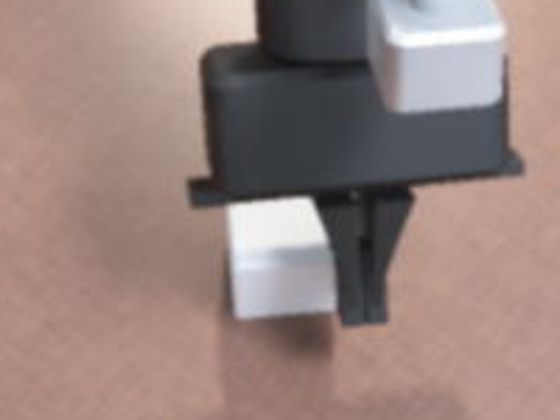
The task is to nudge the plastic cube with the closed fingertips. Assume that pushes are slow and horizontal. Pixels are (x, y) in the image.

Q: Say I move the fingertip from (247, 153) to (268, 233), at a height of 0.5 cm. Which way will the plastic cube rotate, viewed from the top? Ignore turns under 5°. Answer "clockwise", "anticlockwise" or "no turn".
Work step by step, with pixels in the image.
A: In the image, it goes mostly down.
The center of mass is at (281, 247). Projected to the push's height, it's at (280, 264).
The push's line passes through the center of mass.
Pushing down, through the center of mass, slides it with almost no turn.
Answer: no turn
